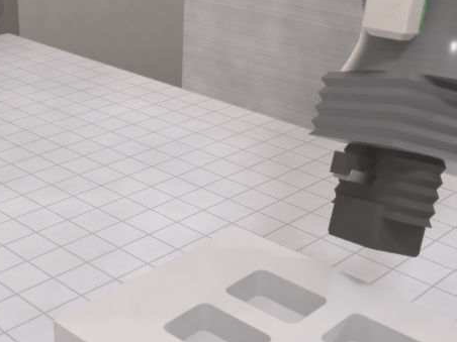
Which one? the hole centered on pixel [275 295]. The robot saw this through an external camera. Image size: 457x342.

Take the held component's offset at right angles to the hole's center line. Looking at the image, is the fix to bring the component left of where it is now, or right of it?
The fix is to bring it left.
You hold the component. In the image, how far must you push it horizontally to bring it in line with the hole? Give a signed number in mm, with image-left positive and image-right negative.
+24.0 mm
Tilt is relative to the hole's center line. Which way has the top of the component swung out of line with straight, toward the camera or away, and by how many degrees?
Away from the camera, 23.7°
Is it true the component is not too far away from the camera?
No
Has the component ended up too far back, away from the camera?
Yes
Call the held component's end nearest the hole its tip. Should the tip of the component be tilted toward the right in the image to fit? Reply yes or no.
yes
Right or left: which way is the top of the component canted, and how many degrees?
Right, 6.5 degrees
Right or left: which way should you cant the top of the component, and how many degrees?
Left, 6.5 degrees
